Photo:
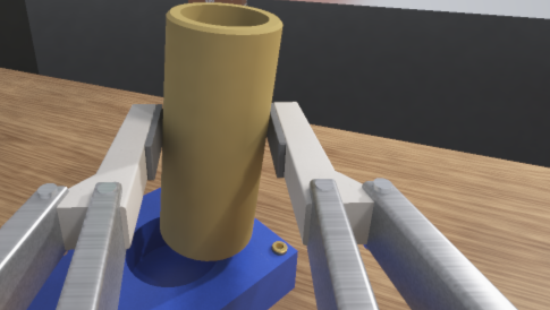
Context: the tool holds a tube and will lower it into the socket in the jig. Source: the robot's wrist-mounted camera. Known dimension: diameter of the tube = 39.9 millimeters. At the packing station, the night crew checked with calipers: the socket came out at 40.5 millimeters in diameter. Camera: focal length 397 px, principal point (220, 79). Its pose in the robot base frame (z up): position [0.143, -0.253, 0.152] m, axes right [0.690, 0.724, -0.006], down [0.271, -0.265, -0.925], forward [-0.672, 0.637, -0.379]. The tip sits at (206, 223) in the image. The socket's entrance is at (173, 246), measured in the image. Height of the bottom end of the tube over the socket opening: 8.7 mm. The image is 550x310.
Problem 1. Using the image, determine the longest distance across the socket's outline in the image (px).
96 px
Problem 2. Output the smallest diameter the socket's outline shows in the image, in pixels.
72 px
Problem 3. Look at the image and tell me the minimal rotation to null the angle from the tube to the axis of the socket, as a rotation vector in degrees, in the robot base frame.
[3, -4, 0]
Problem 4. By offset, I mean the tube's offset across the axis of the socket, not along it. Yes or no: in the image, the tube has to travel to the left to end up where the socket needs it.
Yes
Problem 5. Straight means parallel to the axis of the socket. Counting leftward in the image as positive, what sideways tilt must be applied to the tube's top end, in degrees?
5°
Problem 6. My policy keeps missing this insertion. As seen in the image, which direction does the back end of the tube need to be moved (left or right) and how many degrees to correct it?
Left, 5 degrees
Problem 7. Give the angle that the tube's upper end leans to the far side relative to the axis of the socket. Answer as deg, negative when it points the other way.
-1
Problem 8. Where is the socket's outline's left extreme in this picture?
(125, 250)
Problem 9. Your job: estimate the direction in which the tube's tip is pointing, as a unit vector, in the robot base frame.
[-0.06, -0.06, -1.00]
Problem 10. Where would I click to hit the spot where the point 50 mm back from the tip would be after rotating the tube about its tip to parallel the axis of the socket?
(204, 121)
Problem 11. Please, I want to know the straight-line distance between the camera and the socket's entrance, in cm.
18.6 cm
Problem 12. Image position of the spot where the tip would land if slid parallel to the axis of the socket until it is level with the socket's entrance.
(206, 239)
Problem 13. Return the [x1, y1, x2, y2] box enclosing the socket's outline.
[125, 214, 220, 287]
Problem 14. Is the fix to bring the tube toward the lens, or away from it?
Toward the lens, 2.7 mm.
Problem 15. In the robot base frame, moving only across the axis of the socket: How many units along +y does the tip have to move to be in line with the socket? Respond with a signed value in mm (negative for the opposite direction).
-13.2
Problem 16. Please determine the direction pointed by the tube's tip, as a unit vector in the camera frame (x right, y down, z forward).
[-0.08, 0.92, 0.38]
